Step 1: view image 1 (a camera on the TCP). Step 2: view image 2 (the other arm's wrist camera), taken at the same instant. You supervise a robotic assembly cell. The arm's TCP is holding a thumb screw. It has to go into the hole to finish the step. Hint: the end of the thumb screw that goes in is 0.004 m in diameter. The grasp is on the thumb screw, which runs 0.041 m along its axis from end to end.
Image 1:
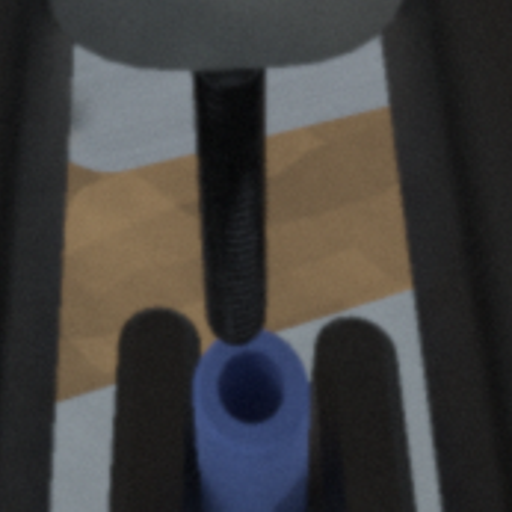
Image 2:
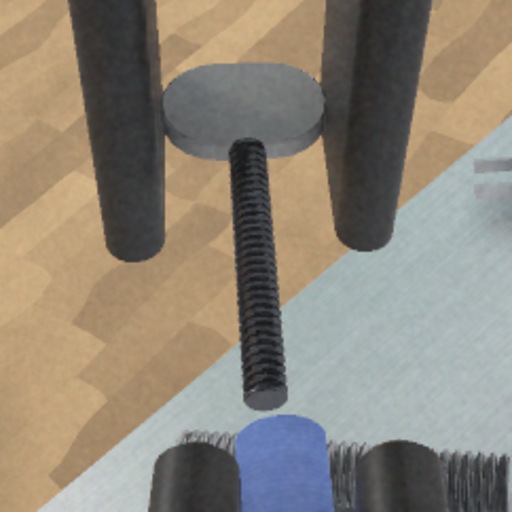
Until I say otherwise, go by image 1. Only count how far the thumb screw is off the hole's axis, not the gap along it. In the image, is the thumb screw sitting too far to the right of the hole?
No
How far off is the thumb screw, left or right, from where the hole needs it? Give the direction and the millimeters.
1 mm left
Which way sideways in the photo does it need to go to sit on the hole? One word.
right
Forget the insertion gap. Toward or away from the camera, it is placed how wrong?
Too far away from the camera
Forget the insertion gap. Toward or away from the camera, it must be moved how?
Toward the camera
